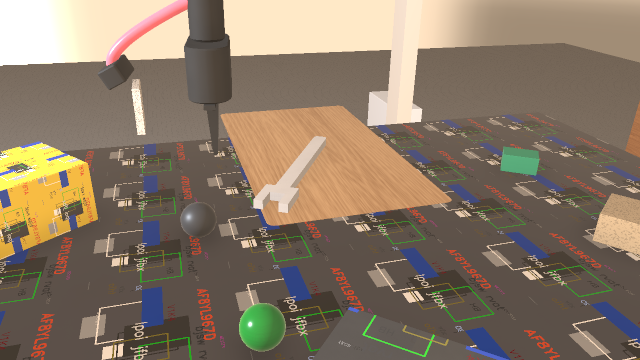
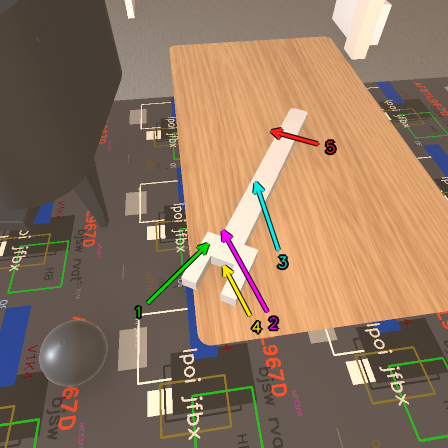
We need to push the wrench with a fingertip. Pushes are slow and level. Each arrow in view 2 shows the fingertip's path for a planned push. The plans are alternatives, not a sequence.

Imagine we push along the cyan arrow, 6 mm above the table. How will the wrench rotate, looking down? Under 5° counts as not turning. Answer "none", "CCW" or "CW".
none

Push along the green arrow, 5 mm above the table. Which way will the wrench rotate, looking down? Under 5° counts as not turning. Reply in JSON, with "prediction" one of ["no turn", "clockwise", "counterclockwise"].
{"prediction": "no turn"}
